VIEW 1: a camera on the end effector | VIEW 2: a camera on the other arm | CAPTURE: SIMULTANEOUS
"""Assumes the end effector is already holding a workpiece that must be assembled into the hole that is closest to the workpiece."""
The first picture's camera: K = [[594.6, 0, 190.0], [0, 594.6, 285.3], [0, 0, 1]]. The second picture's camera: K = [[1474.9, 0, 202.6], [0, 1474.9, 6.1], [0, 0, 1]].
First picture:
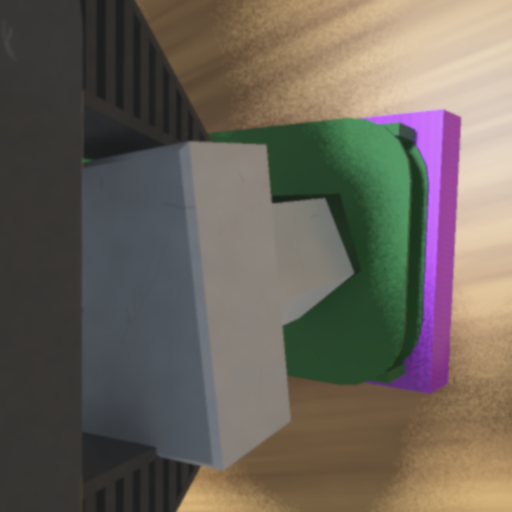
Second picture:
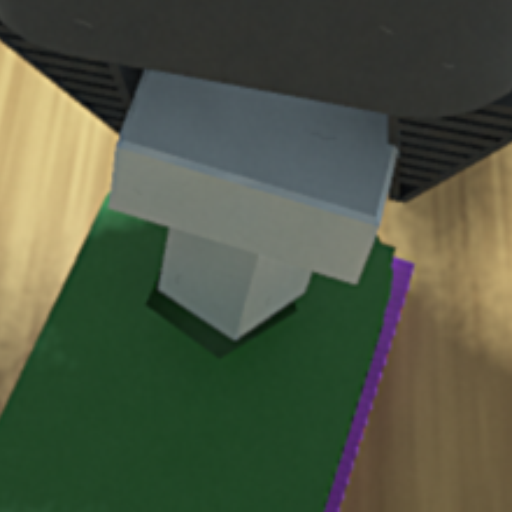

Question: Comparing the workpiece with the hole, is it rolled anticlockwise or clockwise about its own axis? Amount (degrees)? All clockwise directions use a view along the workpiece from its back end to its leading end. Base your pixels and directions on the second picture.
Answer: Anticlockwise, 4°
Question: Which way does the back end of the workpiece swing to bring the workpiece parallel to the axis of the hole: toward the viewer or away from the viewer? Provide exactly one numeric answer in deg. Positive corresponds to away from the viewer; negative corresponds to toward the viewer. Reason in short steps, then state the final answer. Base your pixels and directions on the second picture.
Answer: Leading end at [230, 271]
50 mm back along its center line: [263, 144]
If it were straight, that would be at [239, 137]
The difference has a component of 4.9 px toward the viewer
At about 4.46 px/mm, that's 4.9 / 4.46 = 1.1 mm
Its back end leans asin(1.1 / 50) = 1° that way, so its leading end points away from the viewer
Answer: 1
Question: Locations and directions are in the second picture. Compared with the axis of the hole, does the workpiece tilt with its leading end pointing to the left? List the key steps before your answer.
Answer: Leading end at [230, 271]
50 mm back along its center line: [263, 144]
If it were straight, that would be at [239, 137]
The difference has a component of 24.3 px to the right
At about 5.39 px/mm, that's 24.3 / 5.39 = 4.5 mm
Its back end leans asin(4.5 / 50) = 5° that way, so its leading end points to the left
Answer: Yes
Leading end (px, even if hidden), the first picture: [295, 254]
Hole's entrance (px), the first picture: [301, 248]
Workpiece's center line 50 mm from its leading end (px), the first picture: [172, 287]
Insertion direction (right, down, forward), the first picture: [0.60, -0.07, 0.79]
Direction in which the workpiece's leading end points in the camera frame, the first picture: [0.60, -0.17, 0.78]
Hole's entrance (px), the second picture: [221, 286]
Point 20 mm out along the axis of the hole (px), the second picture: [224, 238]
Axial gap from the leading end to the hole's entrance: 5.4 mm
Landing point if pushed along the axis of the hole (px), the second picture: [229, 284]
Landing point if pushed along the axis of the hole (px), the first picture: [305, 253]
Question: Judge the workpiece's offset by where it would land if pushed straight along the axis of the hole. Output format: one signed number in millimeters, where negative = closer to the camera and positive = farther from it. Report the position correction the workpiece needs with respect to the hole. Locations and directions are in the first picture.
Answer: 0.9
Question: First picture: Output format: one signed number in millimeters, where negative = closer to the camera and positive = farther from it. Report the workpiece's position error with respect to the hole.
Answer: -0.9
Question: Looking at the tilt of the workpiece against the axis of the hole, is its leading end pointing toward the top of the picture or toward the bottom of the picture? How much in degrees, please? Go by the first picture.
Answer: Up, 5°
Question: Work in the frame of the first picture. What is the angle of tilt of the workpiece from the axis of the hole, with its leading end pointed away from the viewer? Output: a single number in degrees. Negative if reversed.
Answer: 0
